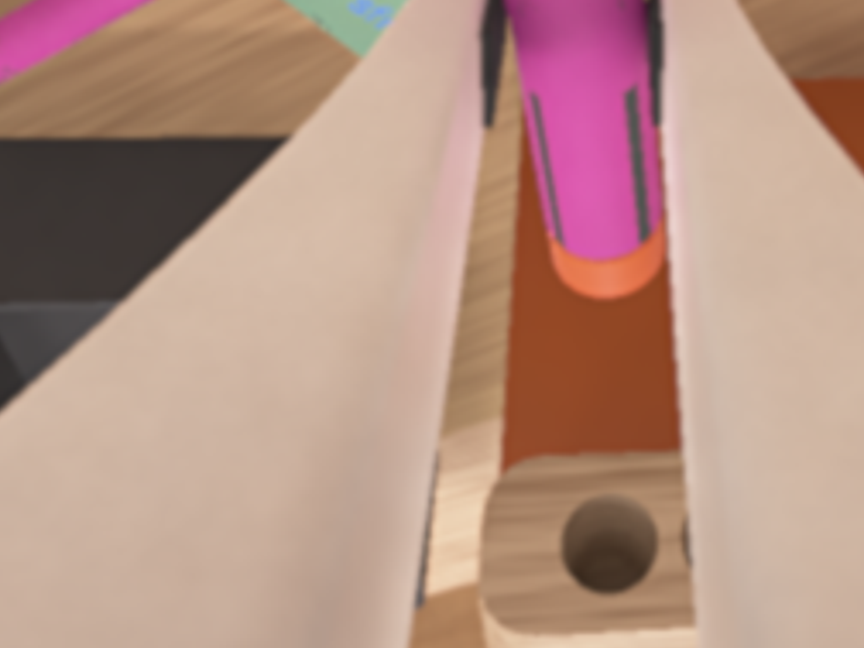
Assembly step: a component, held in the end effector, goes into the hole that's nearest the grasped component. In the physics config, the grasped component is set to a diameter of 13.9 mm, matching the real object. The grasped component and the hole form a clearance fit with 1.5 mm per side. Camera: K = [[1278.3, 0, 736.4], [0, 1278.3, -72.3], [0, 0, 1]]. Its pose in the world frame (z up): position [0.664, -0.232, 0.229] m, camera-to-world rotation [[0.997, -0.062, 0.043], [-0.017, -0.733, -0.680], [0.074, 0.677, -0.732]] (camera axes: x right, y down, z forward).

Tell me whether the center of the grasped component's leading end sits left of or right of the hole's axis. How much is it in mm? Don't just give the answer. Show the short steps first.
Leading end at [609, 251], hole at [609, 542]
Gap along the axis ≈ 88.7 mm
Pushed straight in, it lands at [605, 544]
Its miss has a component of 4.4 px left
Scale that way ≈ 5.86 px/mm
Offset = 4.4 / 5.86 = 0.8 mm
Answer: 0.8 mm left
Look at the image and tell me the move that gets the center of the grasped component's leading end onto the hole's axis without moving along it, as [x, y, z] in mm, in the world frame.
[0.7, -0.1, -0.2]
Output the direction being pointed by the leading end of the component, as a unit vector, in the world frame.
[-0.01, -1.00, 0.00]
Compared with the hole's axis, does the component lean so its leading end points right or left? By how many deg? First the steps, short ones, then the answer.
Leading end at [609, 251]
30 mm back along its center line: [589, 96]
If it were straight, that would be at [612, 95]
The difference has a component of 23.1 px left
At about 9.24 px/mm, that's 23.1 / 9.24 = 2.5 mm
Its back end leans asin(2.5 / 30) = 5° that way, so its leading end points right
Answer: 5° right
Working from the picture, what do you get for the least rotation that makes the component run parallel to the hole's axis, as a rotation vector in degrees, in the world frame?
[0, 0, -5]
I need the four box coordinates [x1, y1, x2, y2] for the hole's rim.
[560, 494, 658, 594]
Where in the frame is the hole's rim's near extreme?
[608, 594]
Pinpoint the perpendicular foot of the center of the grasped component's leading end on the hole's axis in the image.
[615, 250]
